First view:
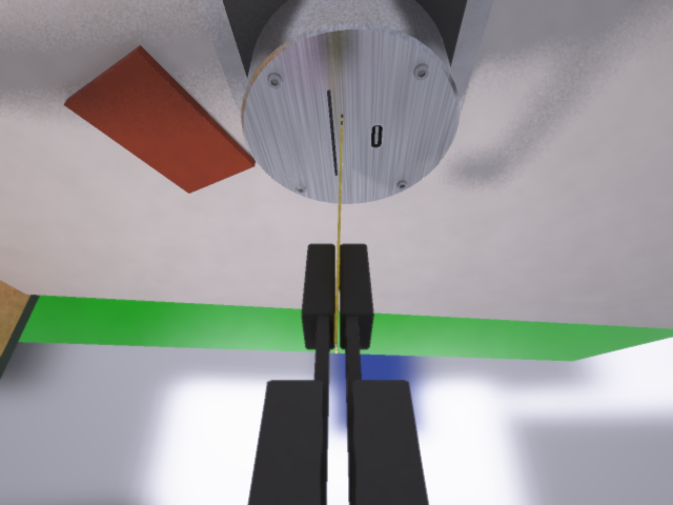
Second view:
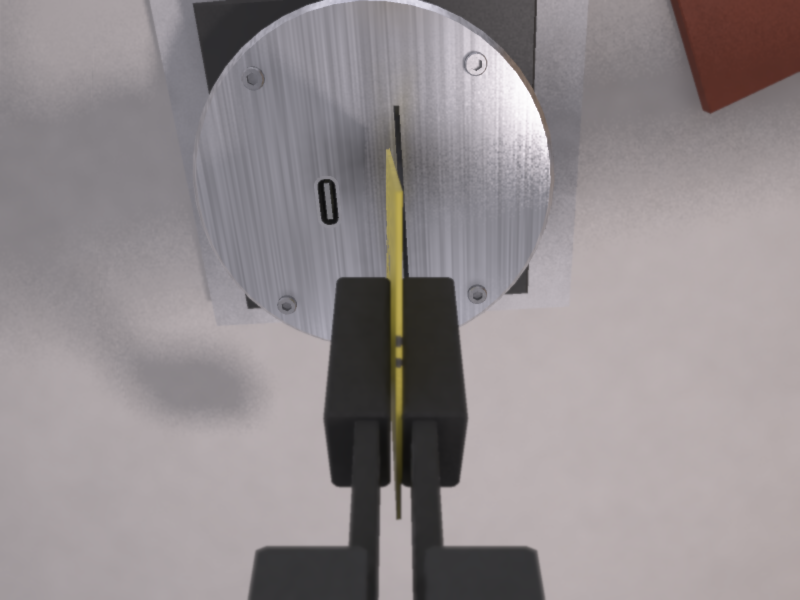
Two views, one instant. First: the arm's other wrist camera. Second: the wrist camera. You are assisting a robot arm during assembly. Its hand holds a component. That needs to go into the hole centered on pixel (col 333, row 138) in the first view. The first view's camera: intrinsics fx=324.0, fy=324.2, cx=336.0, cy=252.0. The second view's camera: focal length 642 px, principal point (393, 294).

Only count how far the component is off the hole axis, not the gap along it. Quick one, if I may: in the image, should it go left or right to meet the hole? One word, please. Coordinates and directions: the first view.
left
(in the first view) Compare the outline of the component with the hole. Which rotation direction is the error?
Clockwise
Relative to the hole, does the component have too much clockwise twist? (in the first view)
Yes.
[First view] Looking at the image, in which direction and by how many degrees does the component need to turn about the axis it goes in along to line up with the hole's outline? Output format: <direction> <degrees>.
counterclockwise 4
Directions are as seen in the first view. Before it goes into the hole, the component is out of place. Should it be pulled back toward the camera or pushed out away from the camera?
Pushed out
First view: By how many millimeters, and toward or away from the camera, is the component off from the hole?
7.6 mm toward the camera.
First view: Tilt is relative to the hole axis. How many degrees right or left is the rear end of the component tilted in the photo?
2° left.
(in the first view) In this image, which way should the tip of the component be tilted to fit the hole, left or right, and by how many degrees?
Left, 2 degrees
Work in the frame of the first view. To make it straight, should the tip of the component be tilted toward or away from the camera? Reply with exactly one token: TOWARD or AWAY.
AWAY
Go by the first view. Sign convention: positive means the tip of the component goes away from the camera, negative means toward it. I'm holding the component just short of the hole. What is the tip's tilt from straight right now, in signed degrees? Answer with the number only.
-9
